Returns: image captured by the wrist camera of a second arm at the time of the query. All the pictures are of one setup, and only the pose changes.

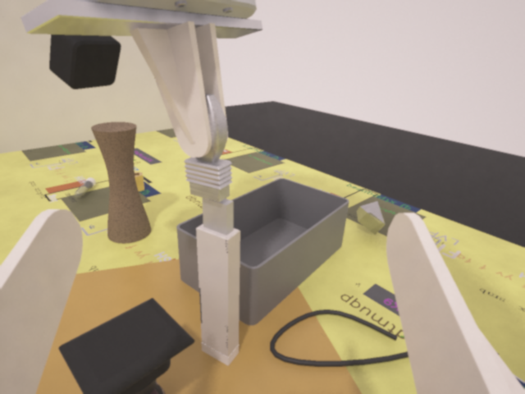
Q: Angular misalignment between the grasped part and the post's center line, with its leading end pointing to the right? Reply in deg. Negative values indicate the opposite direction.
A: 2

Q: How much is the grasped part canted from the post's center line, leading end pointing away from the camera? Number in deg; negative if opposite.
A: -1

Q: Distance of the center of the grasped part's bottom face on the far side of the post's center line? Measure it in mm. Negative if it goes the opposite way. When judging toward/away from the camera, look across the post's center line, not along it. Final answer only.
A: 1.4
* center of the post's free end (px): (217,199)
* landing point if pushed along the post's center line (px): (210,198)

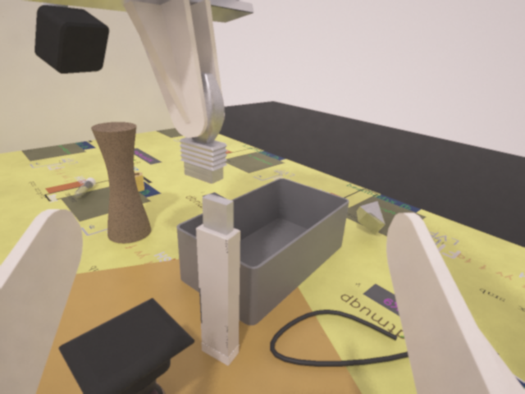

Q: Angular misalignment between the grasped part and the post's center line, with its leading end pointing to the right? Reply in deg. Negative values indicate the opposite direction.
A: -1

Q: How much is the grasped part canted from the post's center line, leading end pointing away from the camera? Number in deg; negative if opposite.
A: 1

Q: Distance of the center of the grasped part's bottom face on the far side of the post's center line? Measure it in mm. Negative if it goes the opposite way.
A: 5.2
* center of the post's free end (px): (217,199)
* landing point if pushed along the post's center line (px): (204,195)

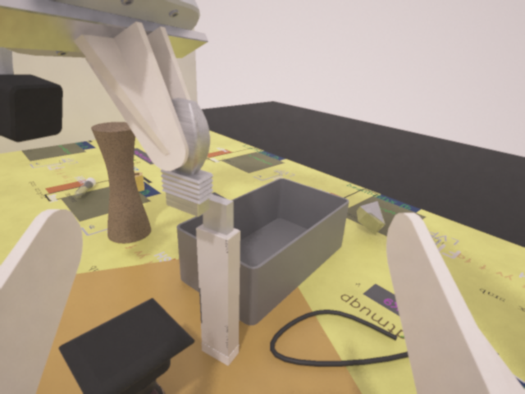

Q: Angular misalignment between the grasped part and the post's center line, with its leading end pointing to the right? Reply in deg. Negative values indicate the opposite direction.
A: -1

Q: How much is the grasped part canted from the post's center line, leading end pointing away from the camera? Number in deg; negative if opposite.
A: 3

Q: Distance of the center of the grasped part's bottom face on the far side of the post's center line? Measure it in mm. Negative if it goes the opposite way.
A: -12.6
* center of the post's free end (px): (217,199)
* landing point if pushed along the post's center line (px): (188,210)

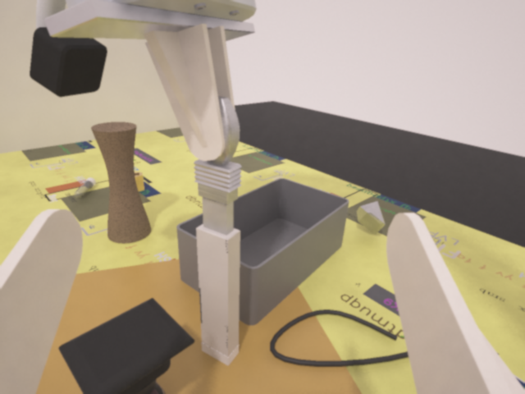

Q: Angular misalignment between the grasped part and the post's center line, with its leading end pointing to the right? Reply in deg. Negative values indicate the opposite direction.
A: 0

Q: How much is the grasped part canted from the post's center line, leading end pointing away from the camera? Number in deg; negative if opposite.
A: 0

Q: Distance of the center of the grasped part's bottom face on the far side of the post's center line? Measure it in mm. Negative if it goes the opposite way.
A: 0.0
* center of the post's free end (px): (217,199)
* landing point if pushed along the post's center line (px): (217,199)

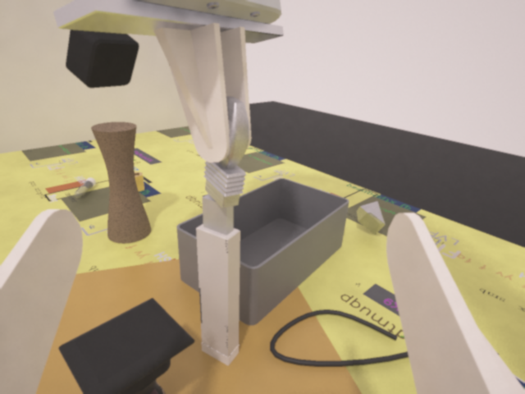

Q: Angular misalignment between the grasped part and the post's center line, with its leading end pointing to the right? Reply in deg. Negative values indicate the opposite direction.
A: -7

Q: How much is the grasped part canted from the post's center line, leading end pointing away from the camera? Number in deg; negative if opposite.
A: 5

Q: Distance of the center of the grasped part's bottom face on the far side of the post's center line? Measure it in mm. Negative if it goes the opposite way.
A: -1.6
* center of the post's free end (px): (217,199)
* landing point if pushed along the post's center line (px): (221,200)

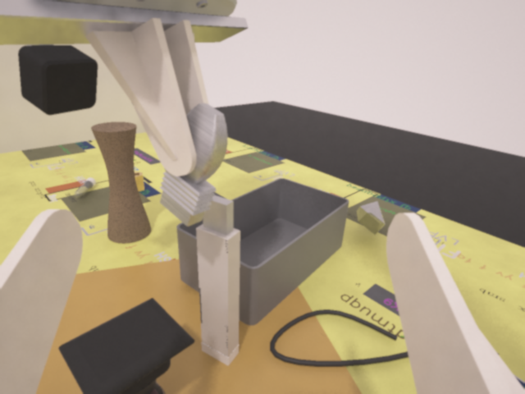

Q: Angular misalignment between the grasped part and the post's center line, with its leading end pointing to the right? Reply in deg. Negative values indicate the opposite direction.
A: -17

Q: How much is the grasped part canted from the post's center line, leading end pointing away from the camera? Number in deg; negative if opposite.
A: 9

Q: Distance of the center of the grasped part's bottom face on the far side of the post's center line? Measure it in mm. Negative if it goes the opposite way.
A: -21.3
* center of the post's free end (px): (217,199)
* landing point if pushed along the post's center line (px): (181,218)

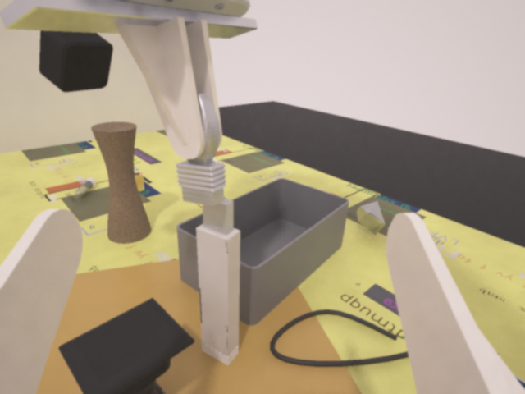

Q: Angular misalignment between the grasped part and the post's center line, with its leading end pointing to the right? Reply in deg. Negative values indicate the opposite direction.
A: 3

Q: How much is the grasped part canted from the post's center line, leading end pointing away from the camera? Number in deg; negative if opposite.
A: -7

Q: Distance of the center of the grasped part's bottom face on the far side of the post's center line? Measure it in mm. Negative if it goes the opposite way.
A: -9.1
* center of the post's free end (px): (217,199)
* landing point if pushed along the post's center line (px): (203,206)

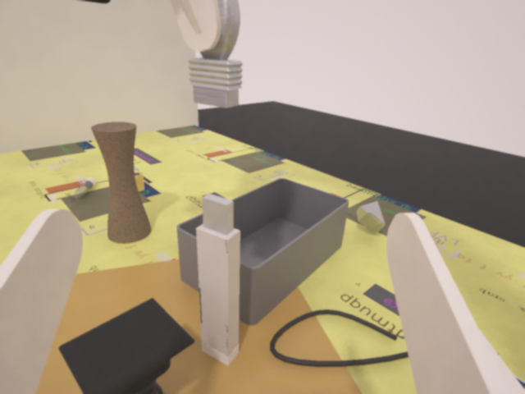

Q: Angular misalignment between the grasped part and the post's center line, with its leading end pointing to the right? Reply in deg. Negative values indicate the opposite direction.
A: 0

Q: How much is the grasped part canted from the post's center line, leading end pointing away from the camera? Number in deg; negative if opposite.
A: 0

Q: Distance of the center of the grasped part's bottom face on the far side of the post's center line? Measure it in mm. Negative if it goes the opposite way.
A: 0.0
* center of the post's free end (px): (217,199)
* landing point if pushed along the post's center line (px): (217,199)
